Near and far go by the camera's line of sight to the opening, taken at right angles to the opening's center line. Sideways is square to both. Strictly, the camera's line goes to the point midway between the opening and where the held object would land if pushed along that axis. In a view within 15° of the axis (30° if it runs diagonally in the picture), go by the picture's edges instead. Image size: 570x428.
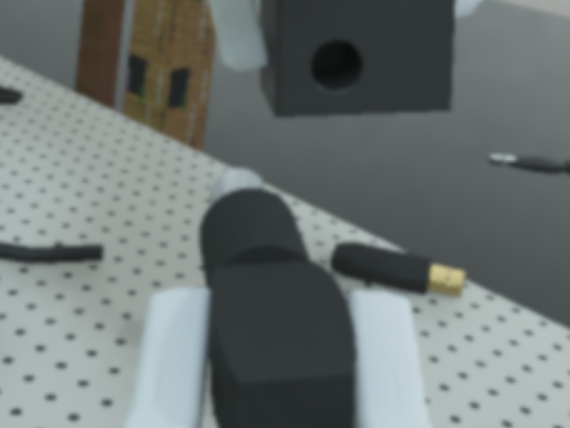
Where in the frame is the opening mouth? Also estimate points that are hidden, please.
(336, 66)
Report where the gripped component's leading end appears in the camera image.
(237, 193)
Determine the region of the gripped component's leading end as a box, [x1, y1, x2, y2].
[211, 168, 262, 217]
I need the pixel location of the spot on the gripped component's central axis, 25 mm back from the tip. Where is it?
(260, 281)
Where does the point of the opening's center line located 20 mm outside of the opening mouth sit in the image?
(367, 101)
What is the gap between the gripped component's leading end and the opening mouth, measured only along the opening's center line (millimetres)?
11.4
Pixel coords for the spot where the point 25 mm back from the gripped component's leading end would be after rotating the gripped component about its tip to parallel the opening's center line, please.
(260, 269)
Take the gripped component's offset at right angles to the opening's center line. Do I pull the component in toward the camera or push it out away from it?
Pull it in toward the camera, 6.2 mm.
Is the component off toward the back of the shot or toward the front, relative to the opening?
Toward the back
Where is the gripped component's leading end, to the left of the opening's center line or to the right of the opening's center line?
Left
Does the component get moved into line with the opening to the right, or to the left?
right
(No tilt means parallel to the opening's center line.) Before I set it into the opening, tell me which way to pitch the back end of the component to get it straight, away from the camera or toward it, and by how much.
Toward the camera by 3°
